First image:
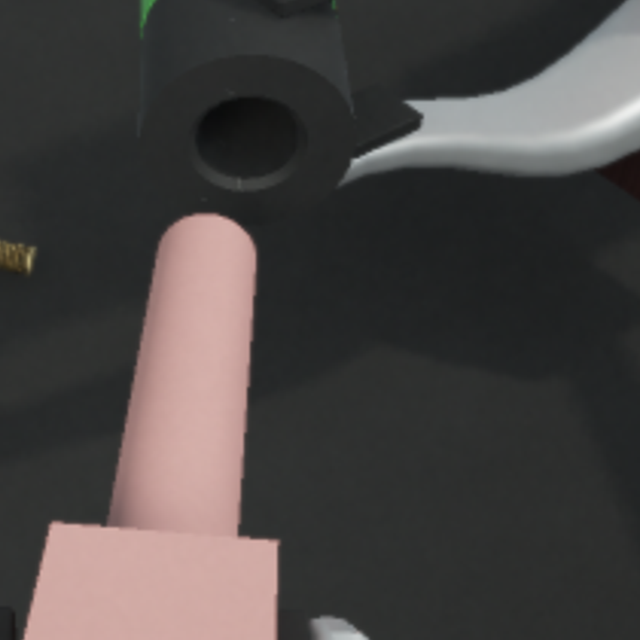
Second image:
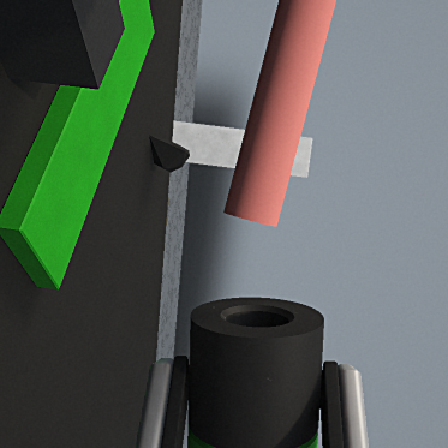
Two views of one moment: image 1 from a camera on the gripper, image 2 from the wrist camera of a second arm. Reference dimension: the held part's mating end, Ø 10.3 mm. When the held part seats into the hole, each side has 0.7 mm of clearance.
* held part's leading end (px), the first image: (206, 257)
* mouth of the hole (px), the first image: (247, 144)
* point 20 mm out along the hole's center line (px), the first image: (256, 264)
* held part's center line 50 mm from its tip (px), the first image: (166, 580)
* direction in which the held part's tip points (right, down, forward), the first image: [0.11, -0.46, 0.88]
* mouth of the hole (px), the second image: (257, 315)
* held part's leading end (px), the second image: (250, 219)
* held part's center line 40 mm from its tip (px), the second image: (304, 11)
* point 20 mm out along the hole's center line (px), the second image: (261, 206)
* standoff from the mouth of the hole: 17.0 mm
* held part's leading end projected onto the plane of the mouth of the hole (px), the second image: (247, 307)
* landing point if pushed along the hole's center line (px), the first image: (203, 157)
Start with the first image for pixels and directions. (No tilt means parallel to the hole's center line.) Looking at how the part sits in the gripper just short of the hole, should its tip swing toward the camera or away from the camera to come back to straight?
Its tip should swing 13° toward the camera.
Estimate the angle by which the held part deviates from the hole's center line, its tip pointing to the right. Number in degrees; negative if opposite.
+4
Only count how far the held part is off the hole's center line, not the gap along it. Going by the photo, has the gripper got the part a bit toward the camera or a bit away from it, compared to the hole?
A bit away from the camera, 1.5 mm.
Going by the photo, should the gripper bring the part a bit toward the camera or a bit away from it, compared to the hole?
A bit toward the camera, 1.5 mm.
